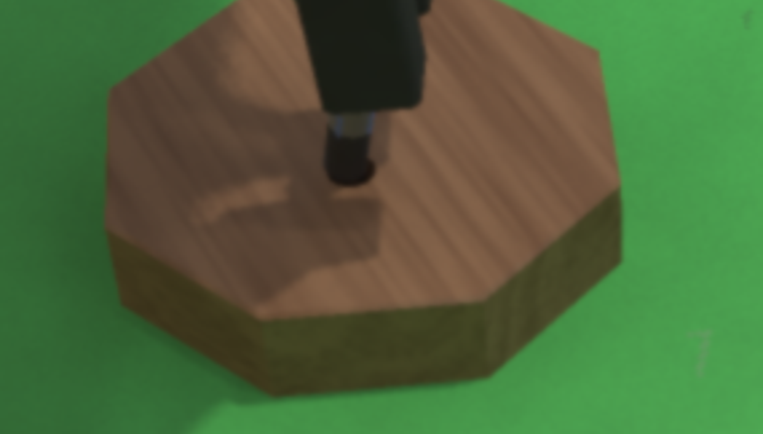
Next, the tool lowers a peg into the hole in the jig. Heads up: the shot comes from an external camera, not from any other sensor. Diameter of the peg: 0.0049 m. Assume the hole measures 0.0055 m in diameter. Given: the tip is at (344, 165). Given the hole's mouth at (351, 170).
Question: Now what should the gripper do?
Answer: Swing the peg's tail end 10° to the left and 3° further from the camera, pivoting on its tip. Move the peg 0.7 mm to the right. Then push it straight in.
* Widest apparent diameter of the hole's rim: 50 px
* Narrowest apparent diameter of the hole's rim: 33 px
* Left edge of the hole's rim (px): (326, 173)
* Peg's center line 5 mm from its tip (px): (349, 132)
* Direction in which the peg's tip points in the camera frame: [-0.18, 0.64, 0.75]
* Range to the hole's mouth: 30.3 cm
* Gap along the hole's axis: 0.6 mm
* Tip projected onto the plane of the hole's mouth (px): (345, 169)
